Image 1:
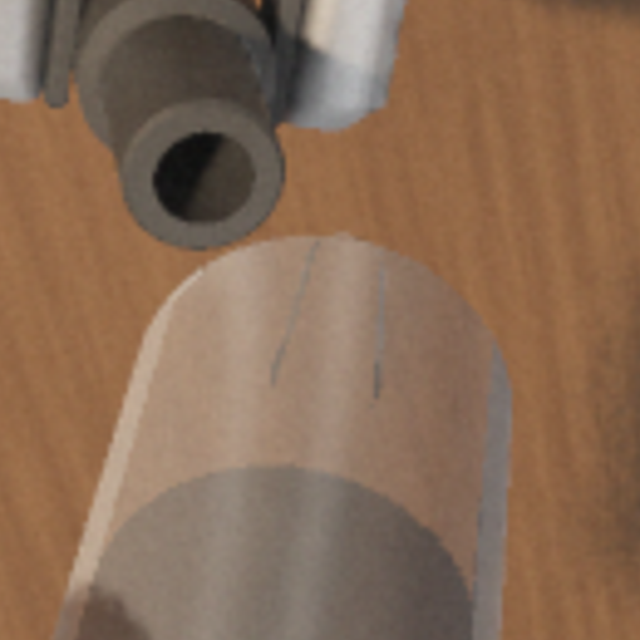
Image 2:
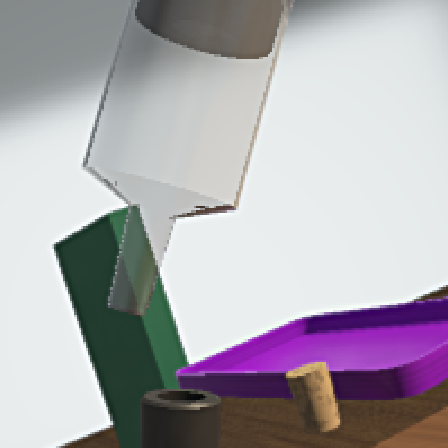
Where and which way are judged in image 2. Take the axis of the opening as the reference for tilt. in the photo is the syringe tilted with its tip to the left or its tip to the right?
left

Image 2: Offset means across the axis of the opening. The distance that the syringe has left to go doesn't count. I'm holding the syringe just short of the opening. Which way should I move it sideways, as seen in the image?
Right.

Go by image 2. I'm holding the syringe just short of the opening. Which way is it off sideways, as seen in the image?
Left.
